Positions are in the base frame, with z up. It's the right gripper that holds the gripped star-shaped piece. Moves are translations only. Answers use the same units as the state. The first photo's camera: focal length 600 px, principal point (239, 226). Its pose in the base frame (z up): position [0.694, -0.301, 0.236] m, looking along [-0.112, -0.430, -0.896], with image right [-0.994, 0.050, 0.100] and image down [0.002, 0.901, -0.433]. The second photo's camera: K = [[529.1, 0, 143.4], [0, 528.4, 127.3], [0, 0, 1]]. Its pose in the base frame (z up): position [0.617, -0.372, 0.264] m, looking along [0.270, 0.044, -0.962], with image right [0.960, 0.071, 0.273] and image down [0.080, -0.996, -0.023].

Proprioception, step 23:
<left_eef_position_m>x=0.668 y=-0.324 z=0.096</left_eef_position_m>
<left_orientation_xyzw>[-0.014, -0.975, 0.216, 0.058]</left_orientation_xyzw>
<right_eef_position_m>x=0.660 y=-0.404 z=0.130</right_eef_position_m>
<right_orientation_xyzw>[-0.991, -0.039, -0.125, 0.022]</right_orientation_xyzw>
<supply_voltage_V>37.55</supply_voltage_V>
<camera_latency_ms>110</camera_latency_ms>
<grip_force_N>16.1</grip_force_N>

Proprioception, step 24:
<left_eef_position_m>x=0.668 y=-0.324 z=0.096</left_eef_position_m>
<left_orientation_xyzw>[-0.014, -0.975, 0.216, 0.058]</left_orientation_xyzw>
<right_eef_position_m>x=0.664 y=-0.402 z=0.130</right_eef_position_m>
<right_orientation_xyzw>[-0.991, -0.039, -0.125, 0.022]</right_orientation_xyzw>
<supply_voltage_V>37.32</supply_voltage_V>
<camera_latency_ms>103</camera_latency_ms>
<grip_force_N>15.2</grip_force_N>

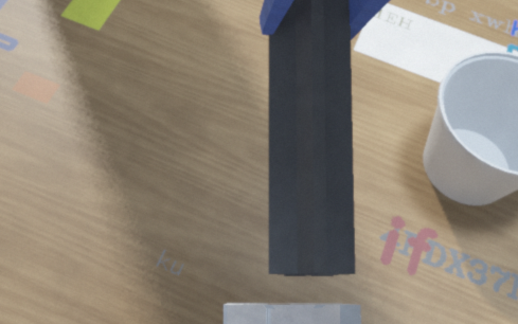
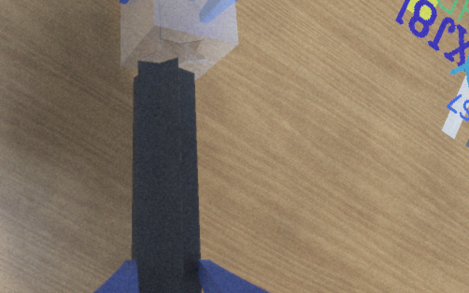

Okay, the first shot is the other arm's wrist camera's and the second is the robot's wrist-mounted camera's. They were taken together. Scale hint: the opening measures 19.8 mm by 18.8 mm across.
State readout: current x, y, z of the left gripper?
x=0.668 y=-0.324 z=0.096

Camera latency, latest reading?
103 ms

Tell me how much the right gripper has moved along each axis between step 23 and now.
x=0.004 y=0.002 z=0.000
